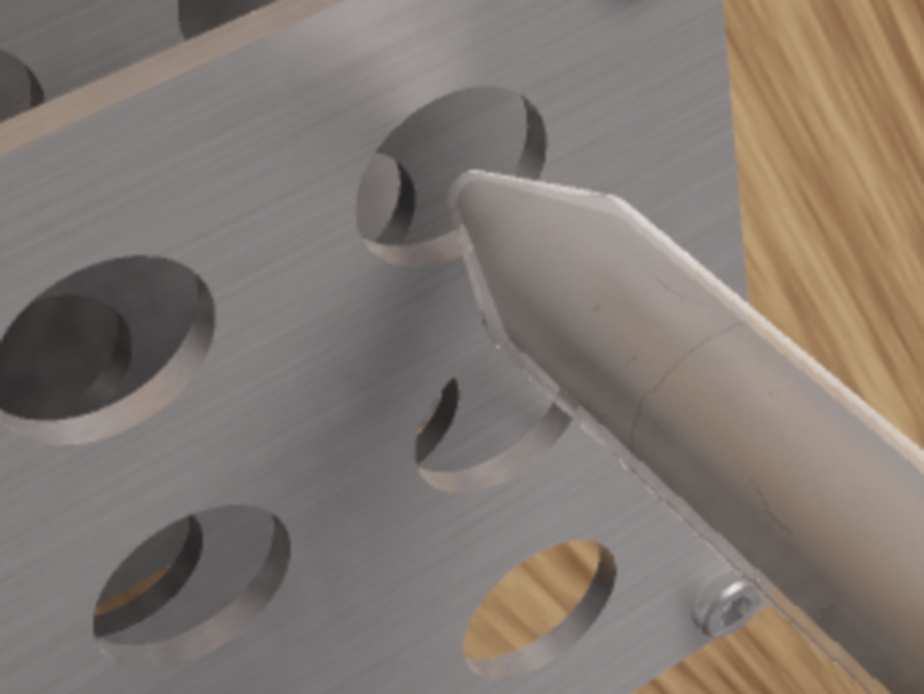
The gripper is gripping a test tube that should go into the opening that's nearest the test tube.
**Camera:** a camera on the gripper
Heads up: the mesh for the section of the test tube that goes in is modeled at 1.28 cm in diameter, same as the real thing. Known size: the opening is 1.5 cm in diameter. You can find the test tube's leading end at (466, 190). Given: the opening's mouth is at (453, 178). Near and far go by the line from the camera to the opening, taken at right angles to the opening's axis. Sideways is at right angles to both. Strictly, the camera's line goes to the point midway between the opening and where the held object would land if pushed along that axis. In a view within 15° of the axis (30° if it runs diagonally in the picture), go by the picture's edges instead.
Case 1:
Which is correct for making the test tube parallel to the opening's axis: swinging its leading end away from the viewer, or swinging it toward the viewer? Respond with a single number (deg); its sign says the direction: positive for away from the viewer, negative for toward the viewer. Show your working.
Leading end at (466, 190)
30 mm back along its center line: (736, 429)
If it were straight, that would be at (717, 452)
The difference has a component of 3.6 px toward the viewer
At about 8.77 px/mm, that's 3.6 / 8.77 = 0.4 mm
Its tail end leans asin(0.4 / 30) = 1° that way, so its leading end points away from the viewer
=> -1
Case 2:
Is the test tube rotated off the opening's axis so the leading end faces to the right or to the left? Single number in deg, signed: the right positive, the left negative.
-3
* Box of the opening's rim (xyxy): [355, 86, 546, 266]
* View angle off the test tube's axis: 48 degrees
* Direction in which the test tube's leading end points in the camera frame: [-0.69, -0.50, 0.52]
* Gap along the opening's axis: 1.3 mm
